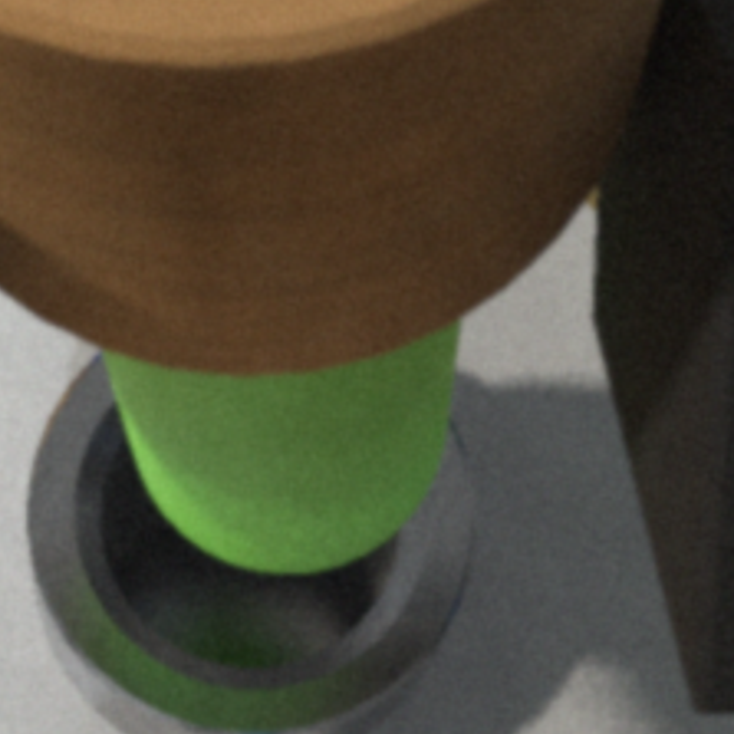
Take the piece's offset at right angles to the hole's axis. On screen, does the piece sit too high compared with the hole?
Yes
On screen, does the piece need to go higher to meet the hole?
No
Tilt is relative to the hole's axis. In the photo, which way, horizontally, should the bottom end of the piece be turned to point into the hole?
Left
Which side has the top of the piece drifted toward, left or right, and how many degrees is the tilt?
Left, 4°
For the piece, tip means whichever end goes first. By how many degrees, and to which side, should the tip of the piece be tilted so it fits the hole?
4° to the left
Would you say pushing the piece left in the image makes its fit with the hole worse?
No
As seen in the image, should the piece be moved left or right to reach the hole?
Left
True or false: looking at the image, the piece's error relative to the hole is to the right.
True
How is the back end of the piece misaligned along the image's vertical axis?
Tilted down
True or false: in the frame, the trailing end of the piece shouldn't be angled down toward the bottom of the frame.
True
